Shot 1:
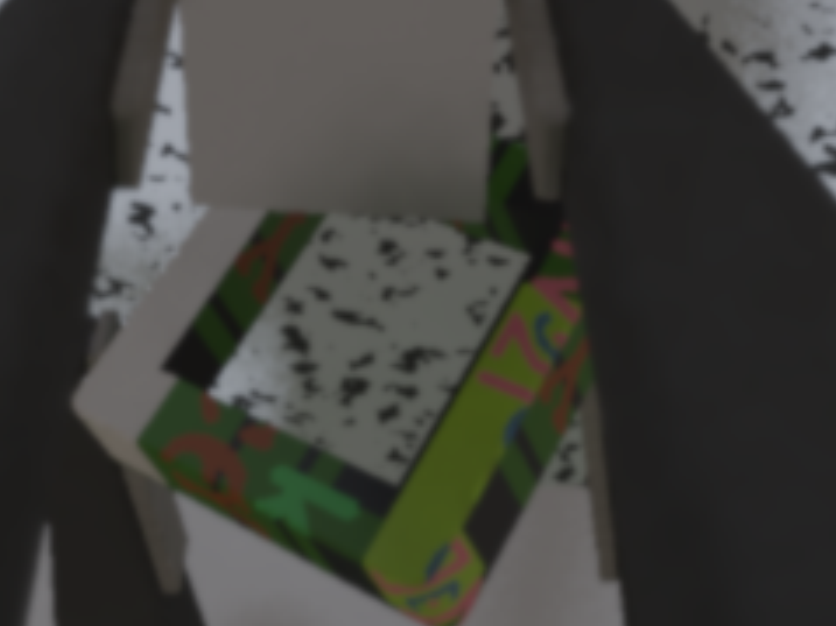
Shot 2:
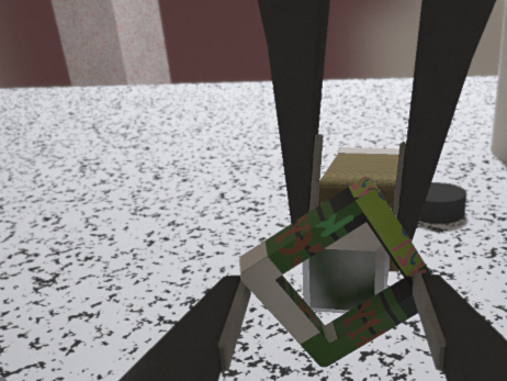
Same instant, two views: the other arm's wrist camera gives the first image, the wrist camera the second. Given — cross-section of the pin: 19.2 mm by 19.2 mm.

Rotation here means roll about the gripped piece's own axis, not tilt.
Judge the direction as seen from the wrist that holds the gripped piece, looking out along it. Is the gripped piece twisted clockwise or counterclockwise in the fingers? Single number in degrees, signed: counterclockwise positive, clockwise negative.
+31
